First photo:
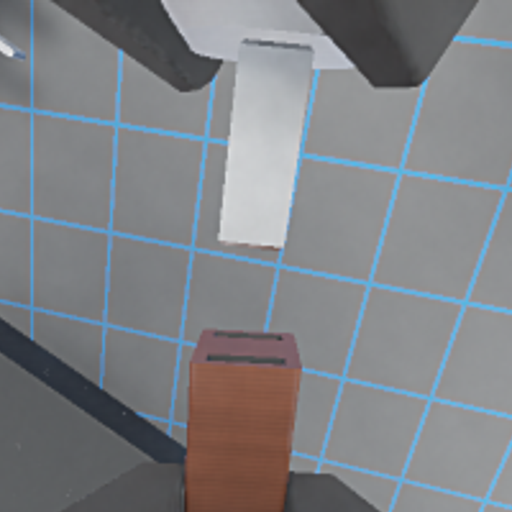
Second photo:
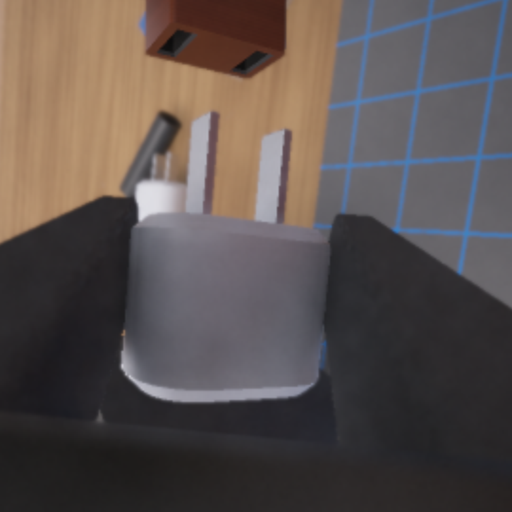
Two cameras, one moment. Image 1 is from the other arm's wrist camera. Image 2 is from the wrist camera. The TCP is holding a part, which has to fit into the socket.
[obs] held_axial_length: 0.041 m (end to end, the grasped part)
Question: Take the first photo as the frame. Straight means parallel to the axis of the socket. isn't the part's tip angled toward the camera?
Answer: no
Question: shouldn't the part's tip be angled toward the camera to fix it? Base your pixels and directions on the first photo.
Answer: yes
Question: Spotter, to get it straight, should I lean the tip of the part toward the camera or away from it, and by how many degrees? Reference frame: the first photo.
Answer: Toward the camera, 2.8°
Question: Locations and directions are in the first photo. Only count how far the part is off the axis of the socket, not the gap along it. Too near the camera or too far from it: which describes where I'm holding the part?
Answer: Too far from it.
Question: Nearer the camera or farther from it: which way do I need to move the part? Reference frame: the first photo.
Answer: Nearer the camera.
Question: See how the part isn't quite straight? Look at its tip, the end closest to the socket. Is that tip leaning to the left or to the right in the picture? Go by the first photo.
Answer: Left
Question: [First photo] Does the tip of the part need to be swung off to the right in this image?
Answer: Yes.
